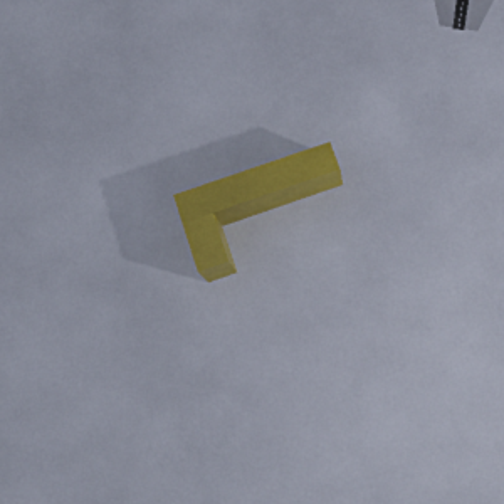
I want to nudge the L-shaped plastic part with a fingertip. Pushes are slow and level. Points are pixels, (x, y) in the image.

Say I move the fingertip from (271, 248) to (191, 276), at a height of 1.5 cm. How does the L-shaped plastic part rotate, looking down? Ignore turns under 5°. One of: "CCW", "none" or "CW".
CW
